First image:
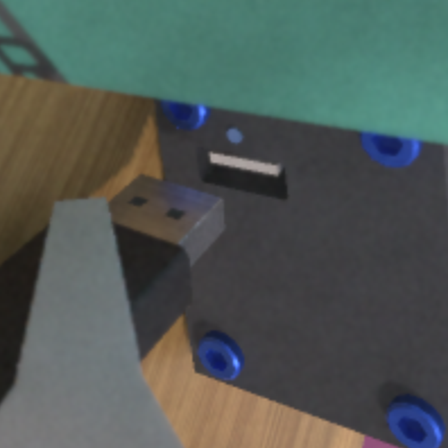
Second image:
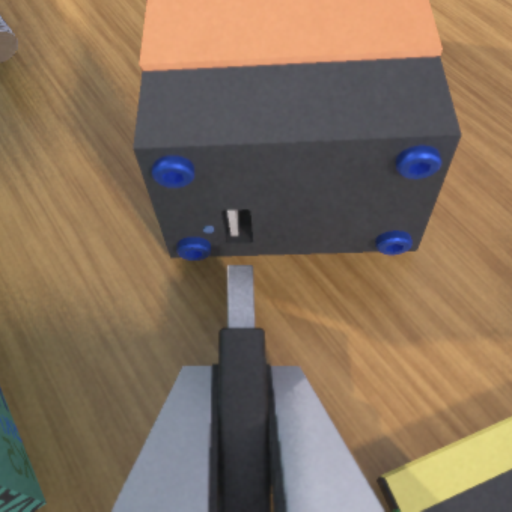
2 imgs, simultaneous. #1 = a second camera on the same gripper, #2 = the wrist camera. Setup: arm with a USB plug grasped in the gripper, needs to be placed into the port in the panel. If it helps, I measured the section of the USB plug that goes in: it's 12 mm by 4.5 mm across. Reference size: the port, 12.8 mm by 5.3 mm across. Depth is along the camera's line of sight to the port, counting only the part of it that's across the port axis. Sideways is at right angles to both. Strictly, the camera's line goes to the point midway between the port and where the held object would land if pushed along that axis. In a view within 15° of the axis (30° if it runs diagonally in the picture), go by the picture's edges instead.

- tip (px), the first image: (182, 200)
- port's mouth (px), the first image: (240, 172)
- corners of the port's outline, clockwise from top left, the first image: (195, 146), (284, 163), (288, 201), (200, 181)
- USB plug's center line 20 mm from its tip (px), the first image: (87, 292)
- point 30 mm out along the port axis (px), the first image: (107, 307)
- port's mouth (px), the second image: (237, 227)
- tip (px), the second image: (239, 278)
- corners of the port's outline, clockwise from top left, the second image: (220, 210), (250, 209), (253, 242), (226, 243)
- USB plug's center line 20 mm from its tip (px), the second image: (241, 392)
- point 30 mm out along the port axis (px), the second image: (238, 395)
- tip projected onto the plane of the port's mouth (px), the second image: (239, 236)
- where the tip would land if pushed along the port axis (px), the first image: (215, 168)

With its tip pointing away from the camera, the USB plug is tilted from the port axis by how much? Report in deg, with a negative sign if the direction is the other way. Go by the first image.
-0.3

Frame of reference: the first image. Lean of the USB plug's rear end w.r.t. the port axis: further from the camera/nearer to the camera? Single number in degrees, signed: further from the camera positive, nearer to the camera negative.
+0.3

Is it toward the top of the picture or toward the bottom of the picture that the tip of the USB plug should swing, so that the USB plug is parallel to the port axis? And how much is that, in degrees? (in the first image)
0.3 degrees down

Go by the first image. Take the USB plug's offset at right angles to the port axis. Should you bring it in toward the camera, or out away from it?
In toward the camera

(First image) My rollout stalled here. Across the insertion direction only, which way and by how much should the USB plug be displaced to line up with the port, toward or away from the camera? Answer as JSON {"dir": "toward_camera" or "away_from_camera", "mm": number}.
{"dir": "toward_camera", "mm": 3}

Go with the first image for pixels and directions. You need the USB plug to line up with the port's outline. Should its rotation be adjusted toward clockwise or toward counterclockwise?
It should be adjusted toward counterclockwise.

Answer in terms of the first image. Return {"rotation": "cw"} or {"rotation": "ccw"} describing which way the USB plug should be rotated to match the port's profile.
{"rotation": "ccw"}

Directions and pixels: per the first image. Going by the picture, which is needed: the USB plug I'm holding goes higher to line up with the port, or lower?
lower

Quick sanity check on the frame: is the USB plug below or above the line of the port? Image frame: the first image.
Above
